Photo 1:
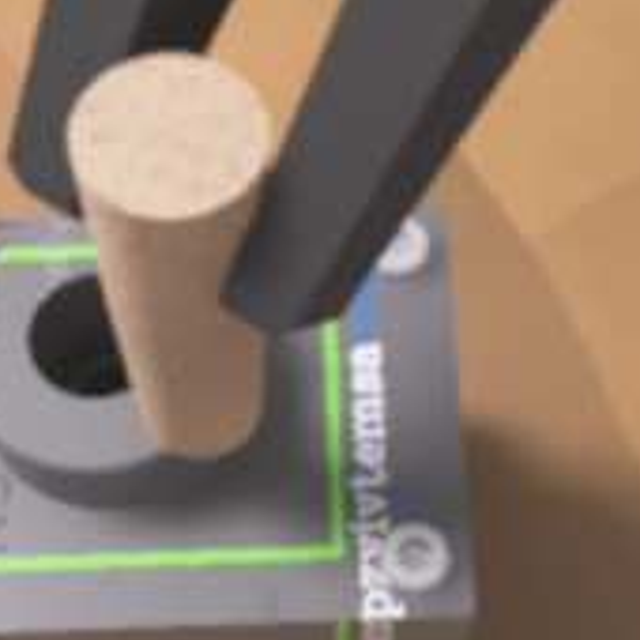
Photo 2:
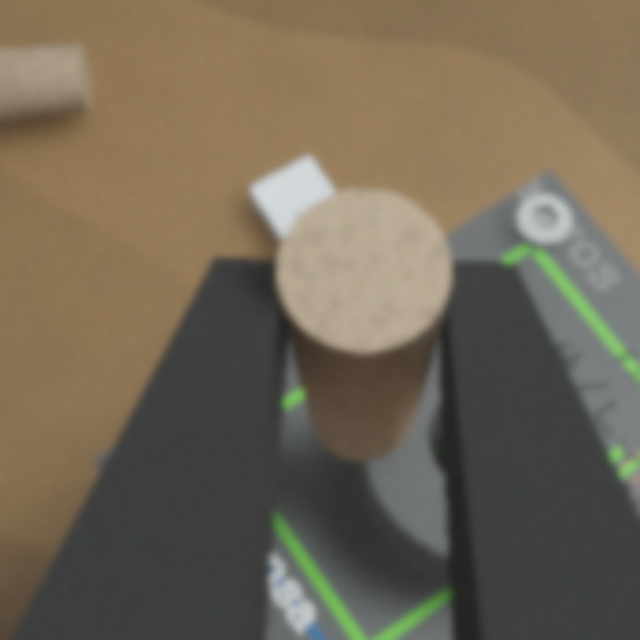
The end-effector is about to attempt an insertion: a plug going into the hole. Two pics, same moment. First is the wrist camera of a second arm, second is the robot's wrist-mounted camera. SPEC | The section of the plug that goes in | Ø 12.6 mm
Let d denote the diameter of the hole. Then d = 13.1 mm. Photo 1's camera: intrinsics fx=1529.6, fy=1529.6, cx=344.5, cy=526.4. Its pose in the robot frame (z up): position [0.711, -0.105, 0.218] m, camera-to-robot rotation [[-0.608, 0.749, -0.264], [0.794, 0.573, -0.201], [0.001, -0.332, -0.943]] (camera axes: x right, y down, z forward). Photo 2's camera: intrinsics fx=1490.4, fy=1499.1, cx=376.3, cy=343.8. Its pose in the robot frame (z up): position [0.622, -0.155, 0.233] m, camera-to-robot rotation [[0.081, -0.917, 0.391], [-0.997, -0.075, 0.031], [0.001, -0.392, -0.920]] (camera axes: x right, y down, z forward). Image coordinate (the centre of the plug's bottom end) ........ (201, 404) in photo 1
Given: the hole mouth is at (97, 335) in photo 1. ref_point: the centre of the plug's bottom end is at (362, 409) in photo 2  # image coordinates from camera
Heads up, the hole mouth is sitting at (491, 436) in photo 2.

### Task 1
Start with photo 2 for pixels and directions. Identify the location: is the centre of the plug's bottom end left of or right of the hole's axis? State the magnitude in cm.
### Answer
Left, 1.3 cm

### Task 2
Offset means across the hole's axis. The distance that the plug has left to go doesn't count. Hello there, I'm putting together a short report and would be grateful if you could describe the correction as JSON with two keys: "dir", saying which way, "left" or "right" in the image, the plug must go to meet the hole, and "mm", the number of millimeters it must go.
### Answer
{"dir": "right", "mm": 13}
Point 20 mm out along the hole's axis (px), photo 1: (59, 223)
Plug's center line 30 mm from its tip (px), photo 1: (178, 206)

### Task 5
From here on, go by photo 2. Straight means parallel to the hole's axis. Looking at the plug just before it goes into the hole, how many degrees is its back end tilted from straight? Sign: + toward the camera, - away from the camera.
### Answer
+4°

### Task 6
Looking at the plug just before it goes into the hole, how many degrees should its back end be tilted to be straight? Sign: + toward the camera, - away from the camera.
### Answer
-4°
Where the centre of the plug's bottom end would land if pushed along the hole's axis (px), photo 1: (204, 419)
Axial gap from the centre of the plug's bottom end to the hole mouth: 0.3 cm

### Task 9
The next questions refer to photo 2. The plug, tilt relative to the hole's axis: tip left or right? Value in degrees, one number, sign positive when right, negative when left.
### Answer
-1
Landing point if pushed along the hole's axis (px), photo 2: (362, 421)

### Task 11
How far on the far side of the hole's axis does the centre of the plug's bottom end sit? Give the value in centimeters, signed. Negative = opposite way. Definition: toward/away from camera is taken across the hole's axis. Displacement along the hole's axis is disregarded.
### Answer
0.0
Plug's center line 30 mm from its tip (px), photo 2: (363, 305)
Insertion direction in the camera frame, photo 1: [0.00, 0.33, 0.94]

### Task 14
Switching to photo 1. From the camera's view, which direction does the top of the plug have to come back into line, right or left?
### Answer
Left

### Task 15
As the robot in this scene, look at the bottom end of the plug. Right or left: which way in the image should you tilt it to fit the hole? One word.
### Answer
right
